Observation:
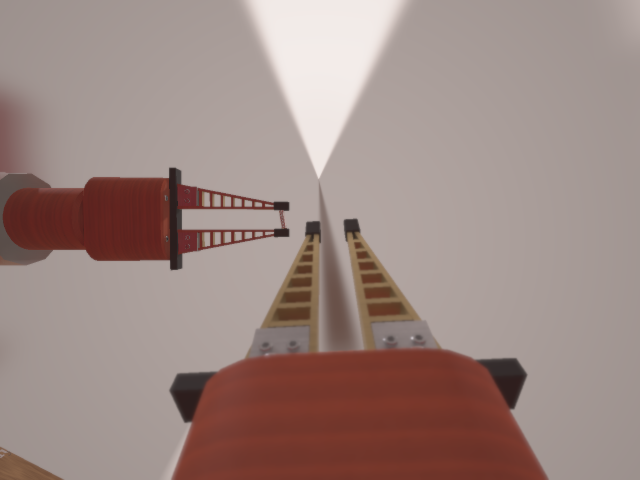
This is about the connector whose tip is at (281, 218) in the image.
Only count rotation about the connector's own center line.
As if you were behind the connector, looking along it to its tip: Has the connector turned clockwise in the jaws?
Yes
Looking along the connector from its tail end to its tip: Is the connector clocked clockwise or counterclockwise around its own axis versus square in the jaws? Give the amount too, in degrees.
Clockwise, 9°
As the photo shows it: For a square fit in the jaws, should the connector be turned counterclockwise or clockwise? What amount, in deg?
Clockwise, 9°
